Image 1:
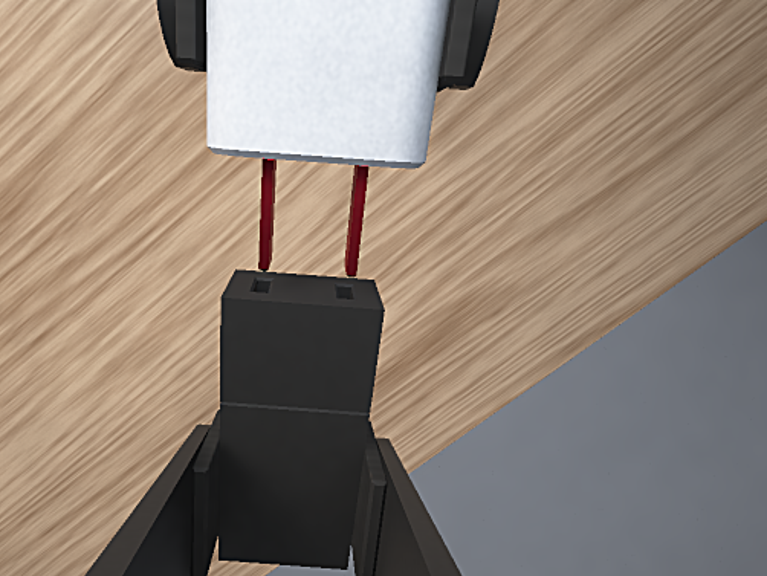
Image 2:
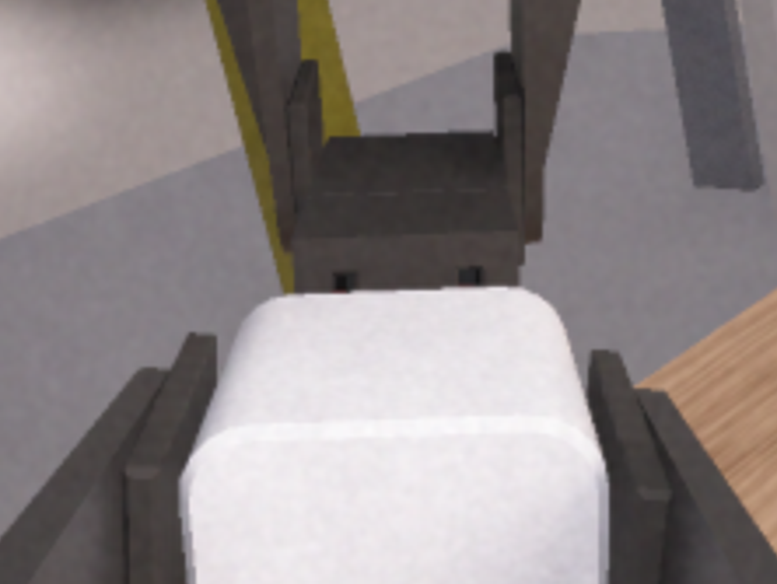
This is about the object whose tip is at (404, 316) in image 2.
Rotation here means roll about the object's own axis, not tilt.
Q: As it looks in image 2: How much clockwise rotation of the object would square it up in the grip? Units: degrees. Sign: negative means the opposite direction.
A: 5

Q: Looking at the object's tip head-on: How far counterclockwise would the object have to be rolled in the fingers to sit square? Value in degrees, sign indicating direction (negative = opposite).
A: 5

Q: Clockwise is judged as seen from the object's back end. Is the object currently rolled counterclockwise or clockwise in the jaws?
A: counterclockwise

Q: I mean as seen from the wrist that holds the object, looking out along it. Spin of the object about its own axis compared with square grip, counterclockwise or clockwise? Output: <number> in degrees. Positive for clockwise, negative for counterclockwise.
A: -5
